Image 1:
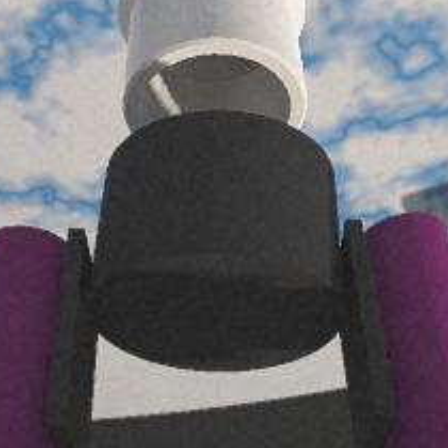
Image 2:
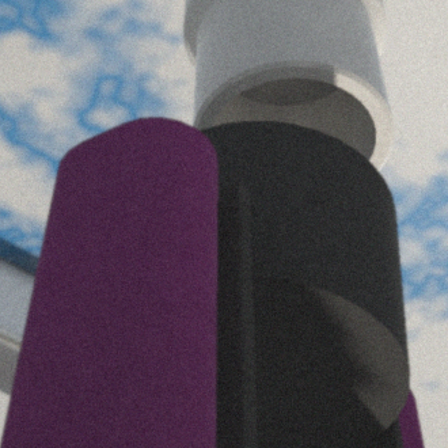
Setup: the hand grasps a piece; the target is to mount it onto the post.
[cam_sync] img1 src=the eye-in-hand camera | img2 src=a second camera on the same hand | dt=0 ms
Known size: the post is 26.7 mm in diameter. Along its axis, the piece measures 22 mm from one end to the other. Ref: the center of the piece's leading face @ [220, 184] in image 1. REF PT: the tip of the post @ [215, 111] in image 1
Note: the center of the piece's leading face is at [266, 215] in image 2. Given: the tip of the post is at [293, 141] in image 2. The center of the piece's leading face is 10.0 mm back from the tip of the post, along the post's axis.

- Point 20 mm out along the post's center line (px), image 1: [219, 220]
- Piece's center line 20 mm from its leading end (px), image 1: [216, 310]
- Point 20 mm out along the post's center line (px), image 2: [303, 269]
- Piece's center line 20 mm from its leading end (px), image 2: [256, 363]
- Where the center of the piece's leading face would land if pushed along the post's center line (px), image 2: [264, 155]
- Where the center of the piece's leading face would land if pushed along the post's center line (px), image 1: [218, 133]
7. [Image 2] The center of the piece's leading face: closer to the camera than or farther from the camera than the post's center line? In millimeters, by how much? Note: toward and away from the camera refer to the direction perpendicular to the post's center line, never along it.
Farther, 2 mm
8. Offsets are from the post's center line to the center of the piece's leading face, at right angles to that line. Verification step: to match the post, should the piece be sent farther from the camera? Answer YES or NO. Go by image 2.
NO
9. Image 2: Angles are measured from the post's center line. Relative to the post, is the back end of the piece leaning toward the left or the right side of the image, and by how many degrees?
Toward the left side, 5 degrees
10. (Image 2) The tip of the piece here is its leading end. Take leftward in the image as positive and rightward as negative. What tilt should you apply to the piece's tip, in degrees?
5°
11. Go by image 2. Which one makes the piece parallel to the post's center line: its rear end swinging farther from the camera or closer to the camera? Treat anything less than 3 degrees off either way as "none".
none
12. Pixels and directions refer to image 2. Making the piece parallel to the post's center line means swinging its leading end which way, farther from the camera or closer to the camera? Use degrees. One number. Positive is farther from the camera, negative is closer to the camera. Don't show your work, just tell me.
-1
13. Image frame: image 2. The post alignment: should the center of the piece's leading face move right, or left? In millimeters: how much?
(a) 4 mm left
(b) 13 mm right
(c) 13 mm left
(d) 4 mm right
d
